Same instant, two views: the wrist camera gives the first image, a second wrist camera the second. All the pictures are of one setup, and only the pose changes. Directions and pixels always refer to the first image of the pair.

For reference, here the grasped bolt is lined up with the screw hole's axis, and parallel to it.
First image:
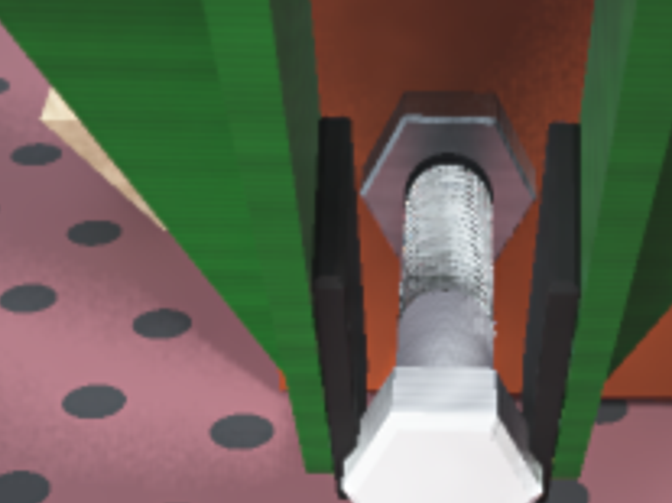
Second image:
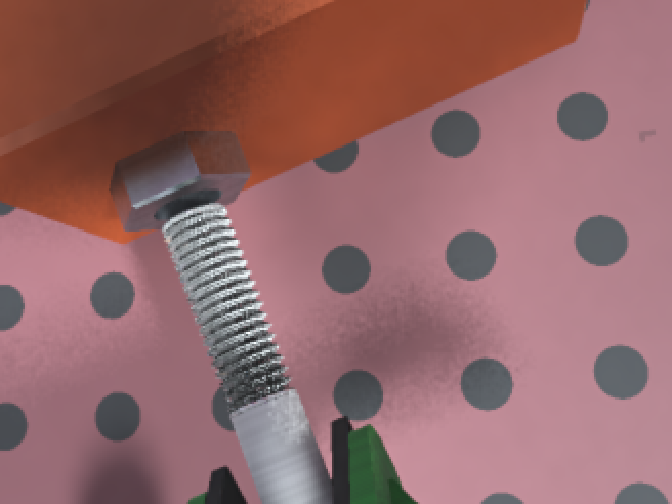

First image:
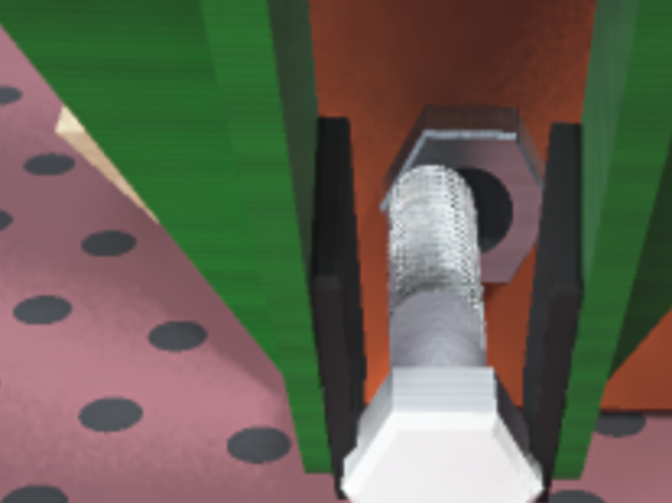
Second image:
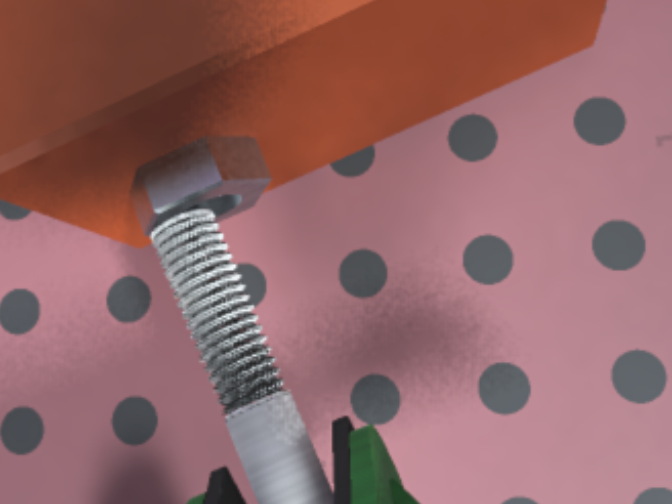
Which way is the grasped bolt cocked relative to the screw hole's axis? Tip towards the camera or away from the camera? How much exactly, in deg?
0.1 deg away
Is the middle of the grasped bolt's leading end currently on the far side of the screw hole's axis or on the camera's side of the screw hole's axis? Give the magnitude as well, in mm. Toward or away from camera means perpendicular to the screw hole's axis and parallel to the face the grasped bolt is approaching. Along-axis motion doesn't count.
0.6 mm to the camera's side
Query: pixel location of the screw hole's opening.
x=468, y=212

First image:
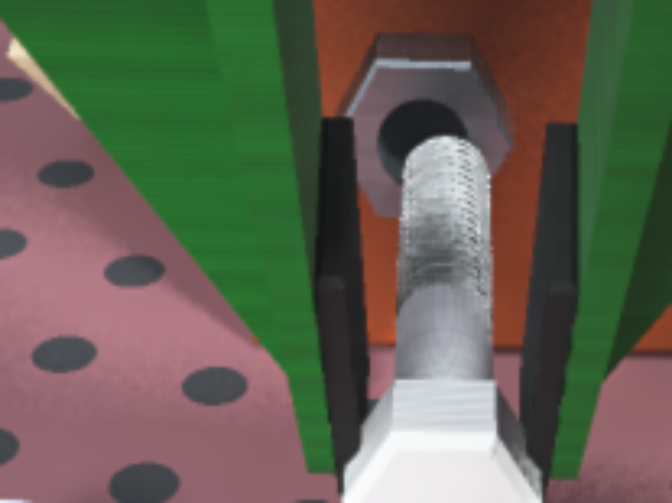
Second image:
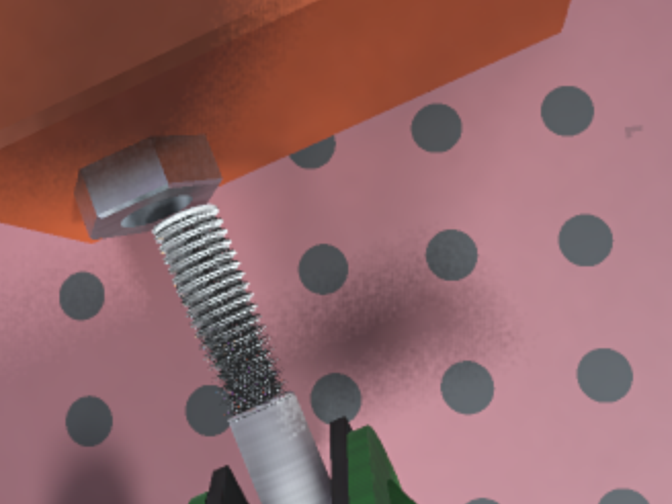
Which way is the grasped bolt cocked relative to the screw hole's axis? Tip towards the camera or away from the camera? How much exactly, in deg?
2.2 deg towards
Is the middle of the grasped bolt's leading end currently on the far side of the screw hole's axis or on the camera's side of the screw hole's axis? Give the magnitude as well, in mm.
2.1 mm to the far side
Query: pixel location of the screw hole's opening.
x=422, y=146

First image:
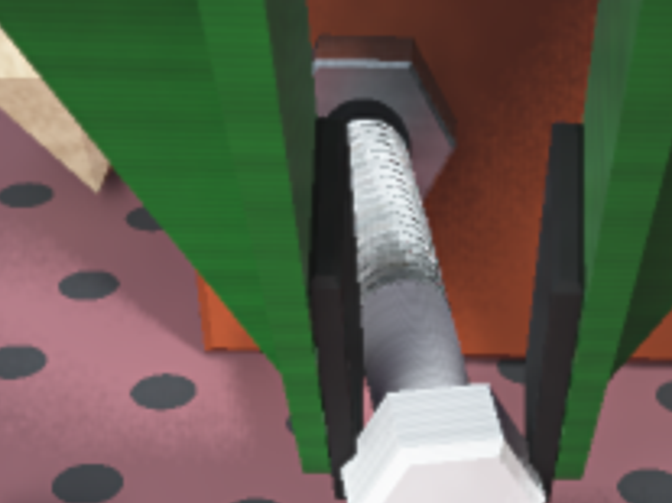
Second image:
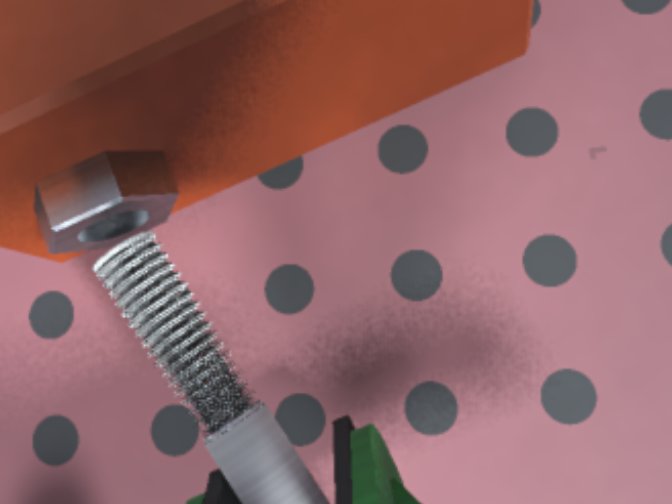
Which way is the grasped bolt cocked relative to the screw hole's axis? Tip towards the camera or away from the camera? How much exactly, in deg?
6.9 deg towards
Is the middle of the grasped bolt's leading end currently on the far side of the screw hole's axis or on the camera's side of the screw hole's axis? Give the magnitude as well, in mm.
0.0 mm
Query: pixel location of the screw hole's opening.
x=364, y=146

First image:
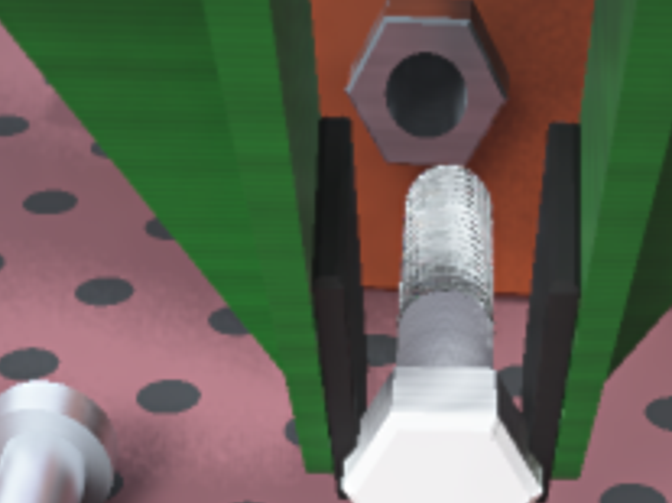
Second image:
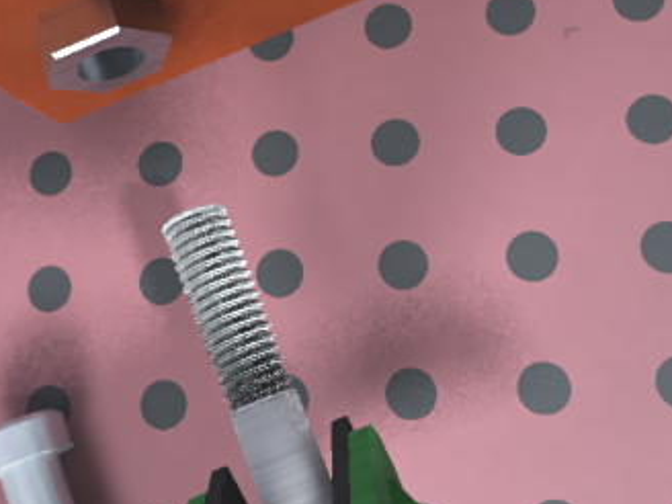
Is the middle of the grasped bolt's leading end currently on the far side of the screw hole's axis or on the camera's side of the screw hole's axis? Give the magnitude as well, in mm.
0.8 mm to the far side
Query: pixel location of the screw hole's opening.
x=426, y=96

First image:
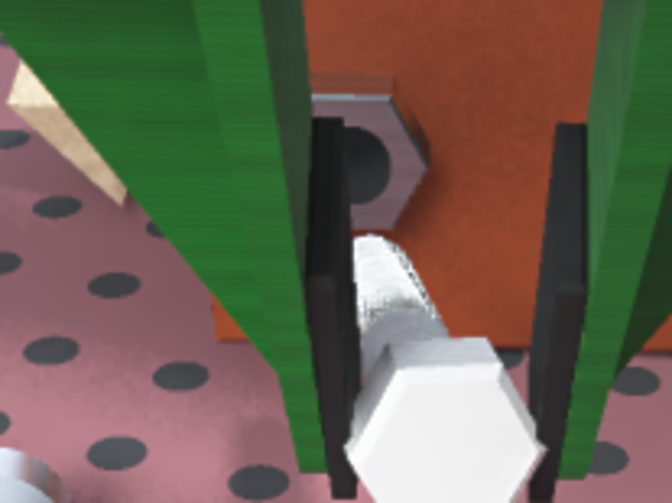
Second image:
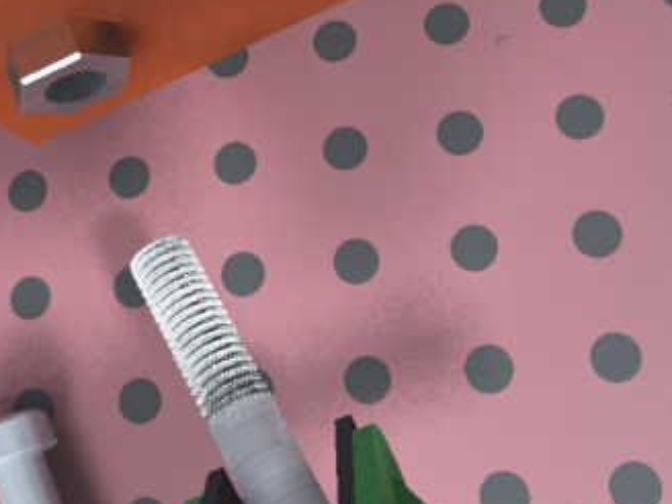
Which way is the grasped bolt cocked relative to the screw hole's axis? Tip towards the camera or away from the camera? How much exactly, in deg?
12.9 deg away
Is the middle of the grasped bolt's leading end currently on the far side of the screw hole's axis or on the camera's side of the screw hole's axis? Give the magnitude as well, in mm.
1.1 mm to the camera's side
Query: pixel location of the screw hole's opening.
x=352, y=166
